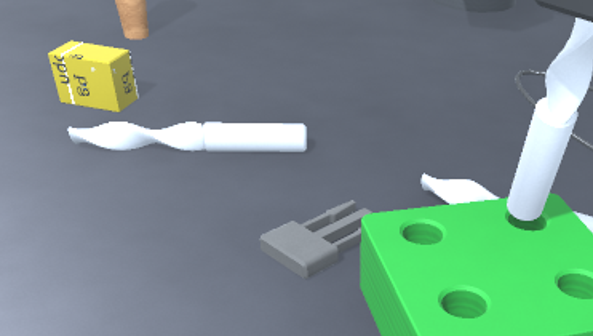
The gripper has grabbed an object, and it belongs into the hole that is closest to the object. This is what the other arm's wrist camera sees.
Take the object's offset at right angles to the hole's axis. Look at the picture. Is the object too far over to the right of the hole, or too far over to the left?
left
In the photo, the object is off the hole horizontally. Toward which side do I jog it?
The right side
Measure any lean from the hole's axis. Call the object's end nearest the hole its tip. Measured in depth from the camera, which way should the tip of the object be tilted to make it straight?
Toward the camera
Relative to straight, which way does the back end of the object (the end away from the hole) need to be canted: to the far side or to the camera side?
Far side
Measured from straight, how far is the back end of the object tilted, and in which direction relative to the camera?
20°, toward the camera
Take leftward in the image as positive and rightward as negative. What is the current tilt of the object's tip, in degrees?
5°
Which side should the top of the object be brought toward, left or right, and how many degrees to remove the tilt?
Left, 5°
